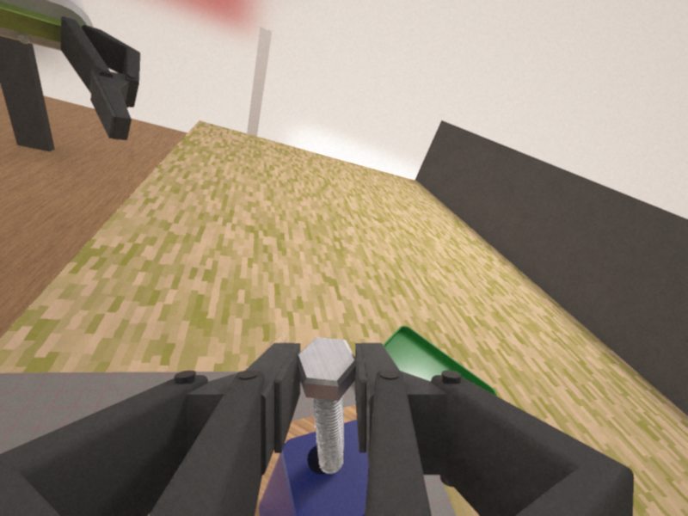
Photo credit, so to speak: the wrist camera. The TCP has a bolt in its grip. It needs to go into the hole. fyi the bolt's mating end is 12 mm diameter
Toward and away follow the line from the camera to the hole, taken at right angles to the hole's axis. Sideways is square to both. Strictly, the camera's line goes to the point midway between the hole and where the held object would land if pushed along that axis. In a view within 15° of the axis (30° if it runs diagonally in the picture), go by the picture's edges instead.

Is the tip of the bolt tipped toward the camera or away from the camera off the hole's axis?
Away
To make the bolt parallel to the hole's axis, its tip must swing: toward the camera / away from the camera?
Toward
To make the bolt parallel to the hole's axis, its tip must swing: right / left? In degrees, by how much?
Left, 14 deg
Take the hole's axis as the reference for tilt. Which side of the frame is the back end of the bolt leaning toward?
Left
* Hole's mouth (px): (319,459)
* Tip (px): (331,460)
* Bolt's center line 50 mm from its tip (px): (328,401)
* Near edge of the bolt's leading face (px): (324,472)
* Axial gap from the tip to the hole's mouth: 1.8 mm
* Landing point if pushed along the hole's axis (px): (330,461)
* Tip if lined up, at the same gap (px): (320,457)
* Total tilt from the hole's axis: 17 deg
